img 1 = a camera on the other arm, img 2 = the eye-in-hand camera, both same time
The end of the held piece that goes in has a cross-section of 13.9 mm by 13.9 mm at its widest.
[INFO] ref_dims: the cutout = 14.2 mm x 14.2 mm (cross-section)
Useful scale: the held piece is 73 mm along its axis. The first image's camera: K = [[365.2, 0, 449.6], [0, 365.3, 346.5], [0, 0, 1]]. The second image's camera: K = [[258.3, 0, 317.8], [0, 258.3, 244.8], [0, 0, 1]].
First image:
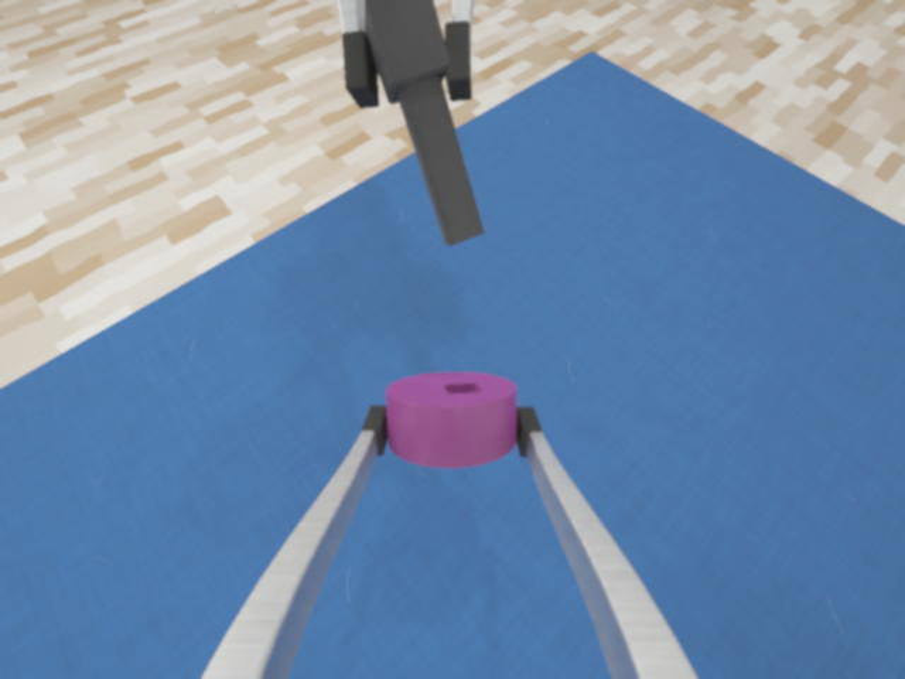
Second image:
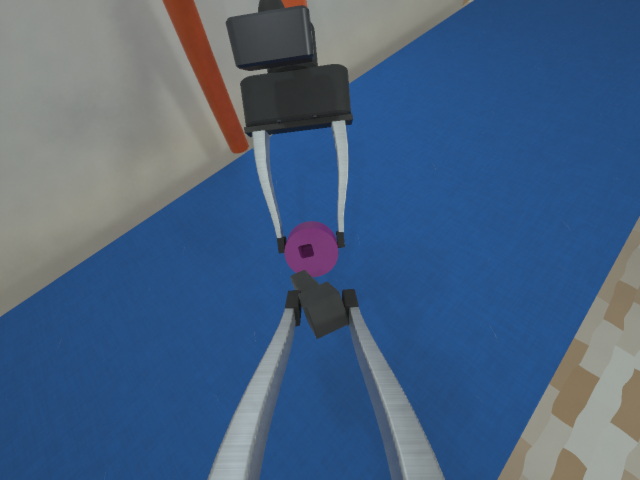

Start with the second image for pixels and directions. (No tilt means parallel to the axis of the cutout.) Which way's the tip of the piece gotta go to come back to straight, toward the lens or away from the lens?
Toward

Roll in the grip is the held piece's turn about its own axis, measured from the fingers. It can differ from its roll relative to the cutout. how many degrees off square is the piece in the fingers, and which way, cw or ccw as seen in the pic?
18° ccw

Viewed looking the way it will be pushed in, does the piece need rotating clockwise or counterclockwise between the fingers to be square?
clockwise

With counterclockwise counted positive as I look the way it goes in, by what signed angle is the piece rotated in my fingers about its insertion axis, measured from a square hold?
18°

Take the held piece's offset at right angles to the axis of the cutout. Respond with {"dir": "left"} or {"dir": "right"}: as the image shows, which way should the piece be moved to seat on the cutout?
{"dir": "right"}

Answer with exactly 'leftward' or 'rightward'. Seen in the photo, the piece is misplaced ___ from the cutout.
leftward

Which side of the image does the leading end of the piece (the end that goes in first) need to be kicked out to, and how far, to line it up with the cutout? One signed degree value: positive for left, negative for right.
-13°

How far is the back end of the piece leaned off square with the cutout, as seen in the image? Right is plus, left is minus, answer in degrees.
13°
